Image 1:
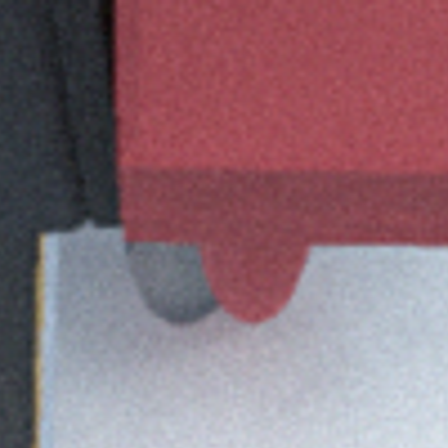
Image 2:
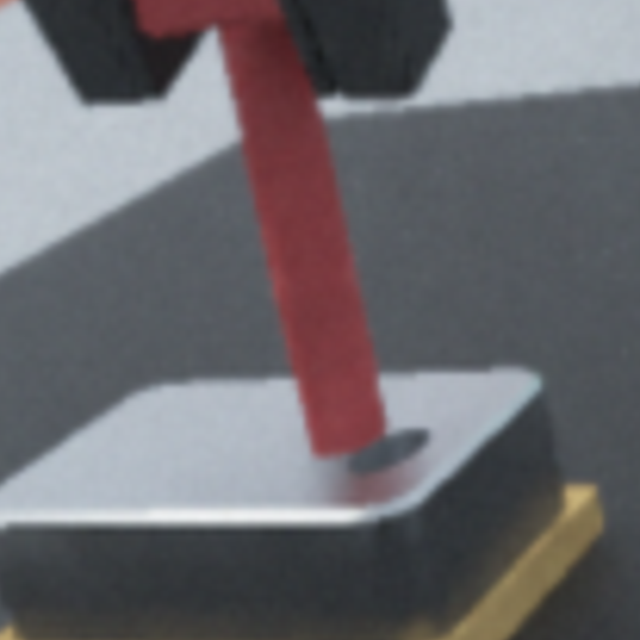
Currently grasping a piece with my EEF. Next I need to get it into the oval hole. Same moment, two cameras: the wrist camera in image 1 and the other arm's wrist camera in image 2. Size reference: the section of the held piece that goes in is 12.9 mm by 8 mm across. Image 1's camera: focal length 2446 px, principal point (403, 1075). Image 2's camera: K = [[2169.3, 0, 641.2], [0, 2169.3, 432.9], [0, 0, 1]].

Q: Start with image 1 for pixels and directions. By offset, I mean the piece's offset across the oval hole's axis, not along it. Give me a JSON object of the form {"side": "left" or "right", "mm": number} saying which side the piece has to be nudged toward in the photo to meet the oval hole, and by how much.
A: {"side": "left", "mm": 5.1}
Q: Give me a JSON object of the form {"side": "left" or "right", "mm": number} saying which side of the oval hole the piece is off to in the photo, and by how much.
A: {"side": "right", "mm": 5.1}
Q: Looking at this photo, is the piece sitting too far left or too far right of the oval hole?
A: It's sitting too far right.
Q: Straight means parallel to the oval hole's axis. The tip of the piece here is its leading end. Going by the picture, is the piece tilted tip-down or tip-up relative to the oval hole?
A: tip-up
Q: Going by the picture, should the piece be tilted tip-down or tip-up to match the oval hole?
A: tip-down
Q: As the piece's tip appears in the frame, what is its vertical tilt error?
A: Tip tilted up
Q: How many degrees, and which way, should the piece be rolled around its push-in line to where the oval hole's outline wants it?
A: 2.7° clockwise.
